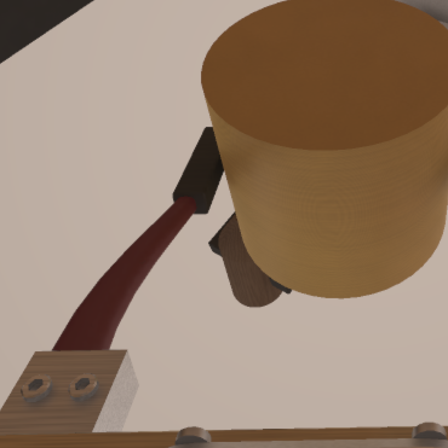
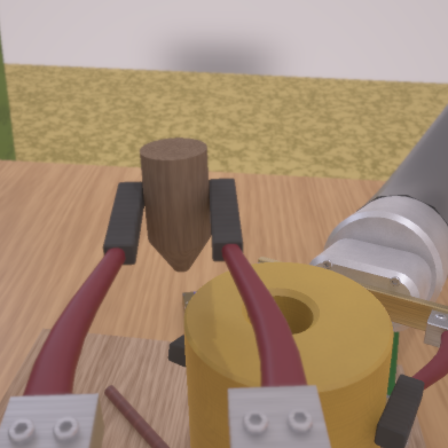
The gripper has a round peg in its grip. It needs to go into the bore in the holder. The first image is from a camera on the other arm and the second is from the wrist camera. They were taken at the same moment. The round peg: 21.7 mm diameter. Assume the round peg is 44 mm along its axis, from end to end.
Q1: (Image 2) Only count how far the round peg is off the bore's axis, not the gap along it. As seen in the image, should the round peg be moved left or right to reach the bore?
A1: Right
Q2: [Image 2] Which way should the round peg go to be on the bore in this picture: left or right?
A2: right
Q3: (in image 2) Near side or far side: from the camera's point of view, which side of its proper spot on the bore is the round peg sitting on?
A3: Far side
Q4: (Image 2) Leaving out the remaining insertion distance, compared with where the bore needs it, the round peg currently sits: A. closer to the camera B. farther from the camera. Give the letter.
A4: B
